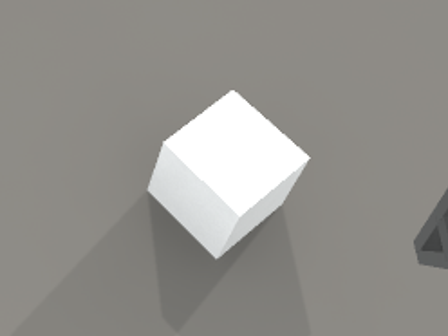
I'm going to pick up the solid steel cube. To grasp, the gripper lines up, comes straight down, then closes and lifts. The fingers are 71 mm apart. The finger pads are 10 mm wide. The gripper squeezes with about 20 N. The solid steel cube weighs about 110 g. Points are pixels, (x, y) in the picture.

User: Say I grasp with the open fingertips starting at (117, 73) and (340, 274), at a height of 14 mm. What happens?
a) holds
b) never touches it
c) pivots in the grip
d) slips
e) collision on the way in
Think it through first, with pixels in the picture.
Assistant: Way in: clear.
The fingers overlap it by 10 mm from their tips.
Width at the pads: 23 mm
Once gripped, the pads press on it head-on.
Weight: about 110 g
Center of mass: (224, 174), 0 mm horizontally from the middle of where it's gripped
The pads can hold that.
Answer: a
